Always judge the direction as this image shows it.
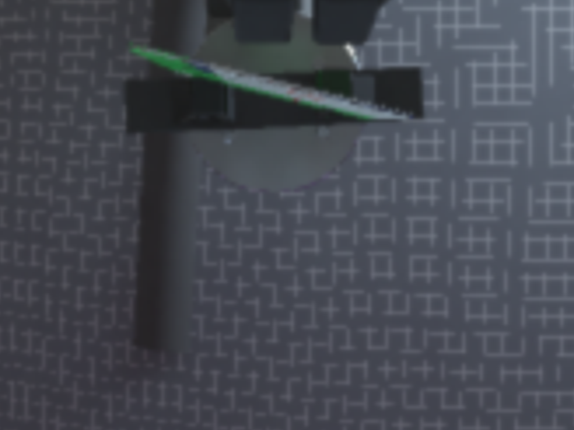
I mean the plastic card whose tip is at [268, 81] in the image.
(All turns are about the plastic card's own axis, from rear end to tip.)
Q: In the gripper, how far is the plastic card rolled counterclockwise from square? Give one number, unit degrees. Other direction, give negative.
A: -17
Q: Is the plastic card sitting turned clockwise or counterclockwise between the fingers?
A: clockwise
